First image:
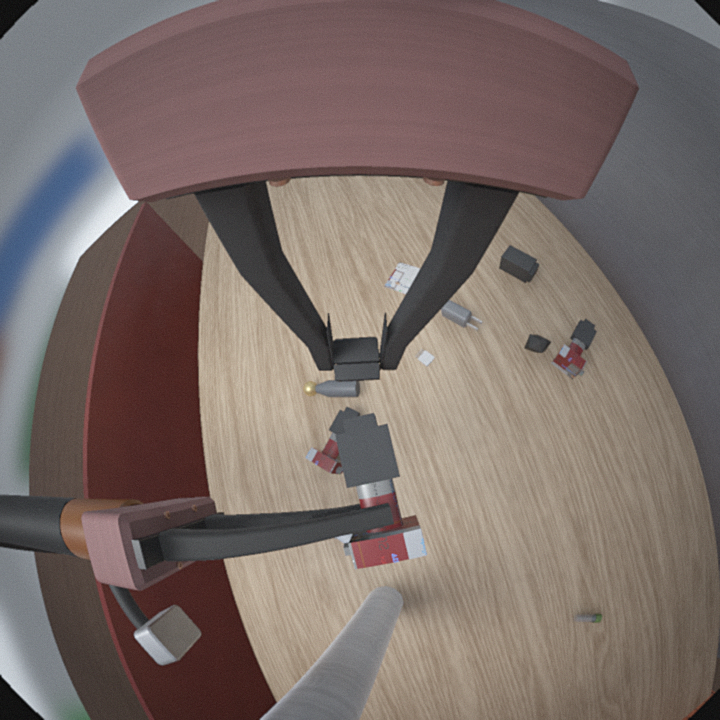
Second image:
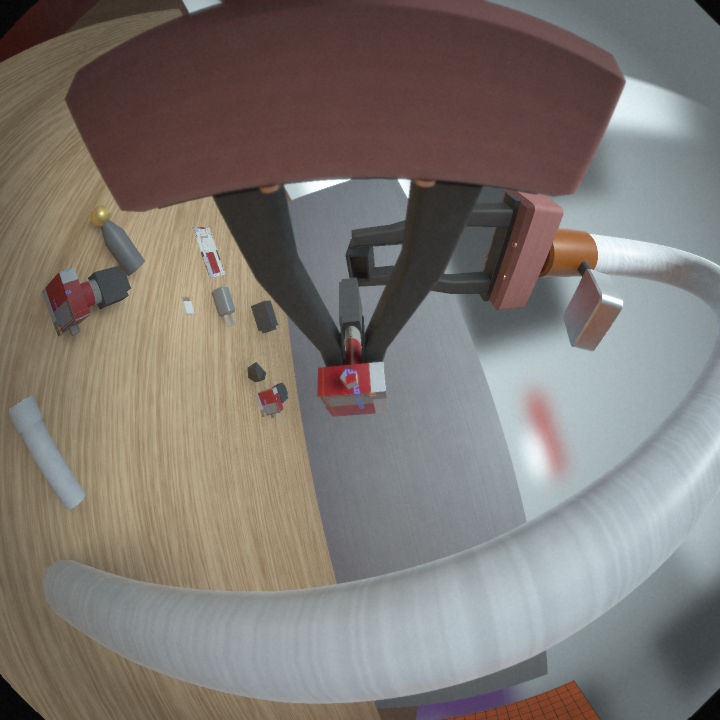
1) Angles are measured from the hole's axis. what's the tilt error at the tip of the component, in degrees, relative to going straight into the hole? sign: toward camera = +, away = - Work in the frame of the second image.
+7°
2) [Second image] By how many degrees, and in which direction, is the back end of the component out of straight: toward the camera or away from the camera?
7°, away from the camera
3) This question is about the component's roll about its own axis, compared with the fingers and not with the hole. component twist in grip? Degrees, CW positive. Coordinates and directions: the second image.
-6°
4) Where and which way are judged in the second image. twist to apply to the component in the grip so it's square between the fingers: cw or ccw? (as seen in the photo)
cw
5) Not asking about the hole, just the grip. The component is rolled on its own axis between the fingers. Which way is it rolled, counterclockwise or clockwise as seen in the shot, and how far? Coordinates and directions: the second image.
Counterclockwise, 6°
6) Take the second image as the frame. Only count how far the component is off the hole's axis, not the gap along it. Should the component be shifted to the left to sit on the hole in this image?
No
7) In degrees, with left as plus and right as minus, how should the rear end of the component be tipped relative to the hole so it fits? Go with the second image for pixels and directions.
+14°
